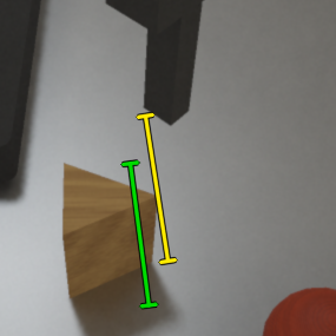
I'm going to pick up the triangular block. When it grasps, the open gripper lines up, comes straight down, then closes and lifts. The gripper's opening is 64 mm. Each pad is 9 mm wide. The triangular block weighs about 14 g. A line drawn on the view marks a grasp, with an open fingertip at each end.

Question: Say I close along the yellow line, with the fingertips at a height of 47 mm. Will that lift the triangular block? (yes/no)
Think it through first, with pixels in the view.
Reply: Open fingertips: [145, 115] and [168, 261]
Way in: clear.
Between the pads: nothing. They close 3 mm short of it.
Answer: no
